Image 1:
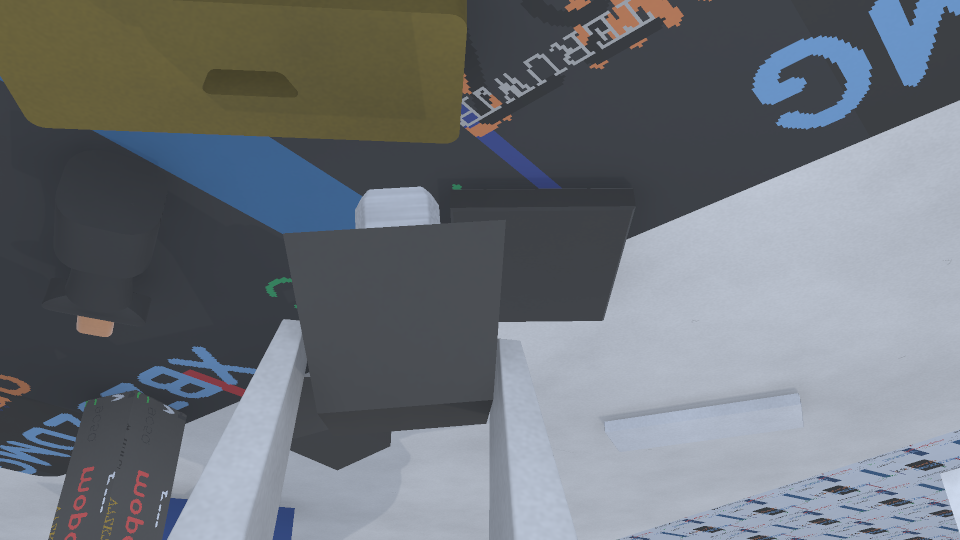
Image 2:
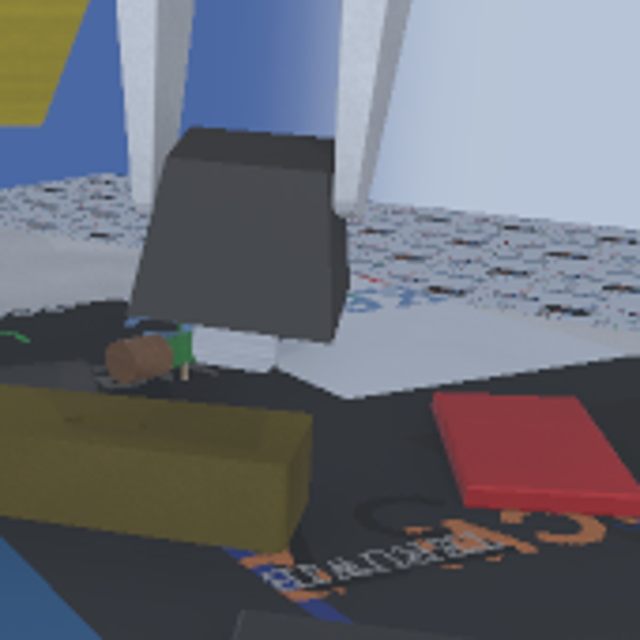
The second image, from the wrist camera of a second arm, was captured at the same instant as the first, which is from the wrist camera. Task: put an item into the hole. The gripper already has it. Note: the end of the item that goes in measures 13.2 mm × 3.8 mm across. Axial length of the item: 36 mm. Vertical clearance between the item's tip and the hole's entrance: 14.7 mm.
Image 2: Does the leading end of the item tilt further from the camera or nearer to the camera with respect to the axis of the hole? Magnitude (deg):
11.0° further
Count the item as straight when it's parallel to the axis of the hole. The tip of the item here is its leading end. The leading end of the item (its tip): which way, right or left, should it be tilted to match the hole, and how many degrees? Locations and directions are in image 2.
Right, 2.5°
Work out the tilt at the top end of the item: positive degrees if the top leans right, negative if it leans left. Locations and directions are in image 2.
+2.5°
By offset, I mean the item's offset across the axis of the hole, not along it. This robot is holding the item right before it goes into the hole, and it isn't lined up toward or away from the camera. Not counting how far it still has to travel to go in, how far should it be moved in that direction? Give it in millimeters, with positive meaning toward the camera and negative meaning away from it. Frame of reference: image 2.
-13.2 mm
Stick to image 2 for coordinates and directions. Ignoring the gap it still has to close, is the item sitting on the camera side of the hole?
Yes
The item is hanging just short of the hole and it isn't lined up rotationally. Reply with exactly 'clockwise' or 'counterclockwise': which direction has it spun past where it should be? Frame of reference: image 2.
counterclockwise
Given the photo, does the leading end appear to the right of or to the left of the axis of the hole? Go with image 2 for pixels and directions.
right
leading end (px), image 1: [395, 192]
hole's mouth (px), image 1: [248, 83]
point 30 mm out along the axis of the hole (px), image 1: [216, 241]
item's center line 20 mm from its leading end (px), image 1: [402, 313]
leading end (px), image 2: [233, 363]
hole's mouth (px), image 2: [107, 421]
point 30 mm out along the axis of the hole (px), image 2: [107, 254]
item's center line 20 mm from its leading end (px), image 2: [245, 247]
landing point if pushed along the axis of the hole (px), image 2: [230, 449]
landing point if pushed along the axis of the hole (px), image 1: [400, 122]
